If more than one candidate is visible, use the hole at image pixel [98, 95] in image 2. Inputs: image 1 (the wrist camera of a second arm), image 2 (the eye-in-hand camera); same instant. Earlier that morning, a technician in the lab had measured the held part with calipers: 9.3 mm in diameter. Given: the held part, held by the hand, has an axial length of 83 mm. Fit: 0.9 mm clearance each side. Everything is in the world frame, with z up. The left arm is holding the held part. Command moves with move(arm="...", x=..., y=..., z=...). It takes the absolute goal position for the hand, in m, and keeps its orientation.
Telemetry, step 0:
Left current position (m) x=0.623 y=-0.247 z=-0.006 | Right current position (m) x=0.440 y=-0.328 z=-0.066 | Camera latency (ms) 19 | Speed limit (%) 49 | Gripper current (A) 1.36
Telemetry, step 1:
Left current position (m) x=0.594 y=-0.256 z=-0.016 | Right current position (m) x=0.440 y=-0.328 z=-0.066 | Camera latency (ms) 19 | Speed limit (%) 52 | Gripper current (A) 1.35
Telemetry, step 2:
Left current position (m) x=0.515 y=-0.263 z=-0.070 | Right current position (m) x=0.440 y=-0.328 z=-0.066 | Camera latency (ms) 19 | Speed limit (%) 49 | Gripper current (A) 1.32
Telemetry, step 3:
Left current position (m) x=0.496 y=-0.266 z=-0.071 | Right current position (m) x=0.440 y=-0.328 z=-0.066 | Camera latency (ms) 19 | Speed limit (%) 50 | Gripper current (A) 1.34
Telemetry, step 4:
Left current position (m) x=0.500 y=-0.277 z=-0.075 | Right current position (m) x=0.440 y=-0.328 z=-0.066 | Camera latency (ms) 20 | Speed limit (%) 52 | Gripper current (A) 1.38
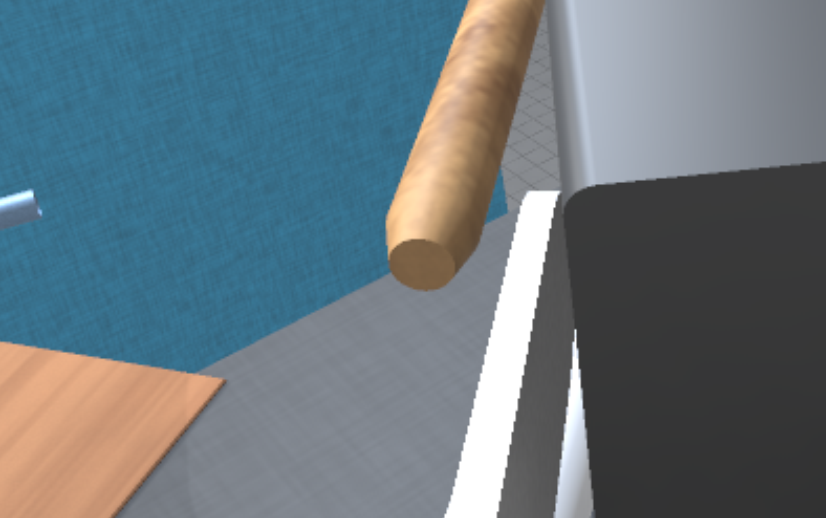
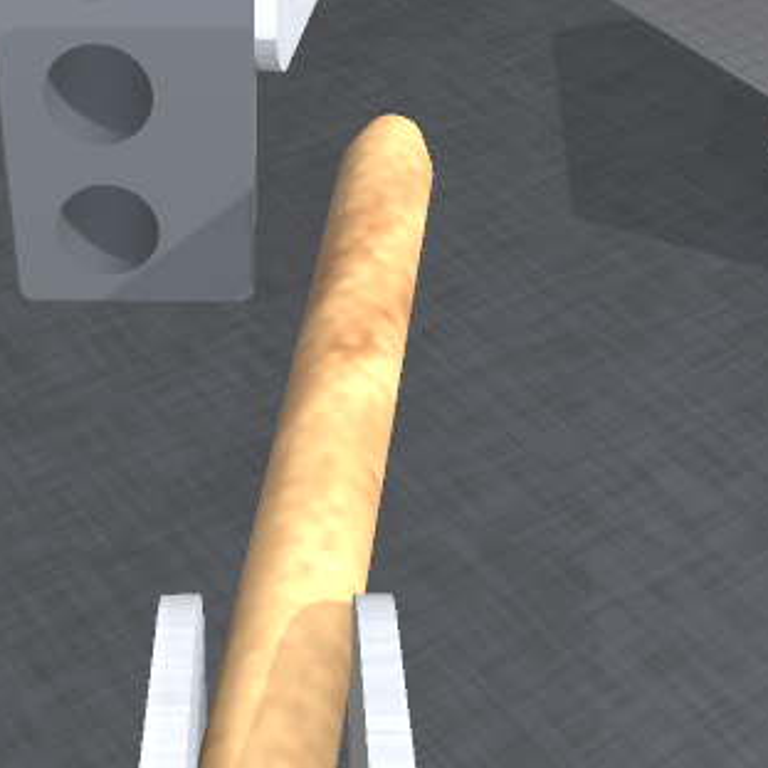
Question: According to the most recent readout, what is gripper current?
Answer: 1.38 A
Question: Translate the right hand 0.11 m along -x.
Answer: move(arm="right", x=0.330, y=-0.328, z=-0.066)
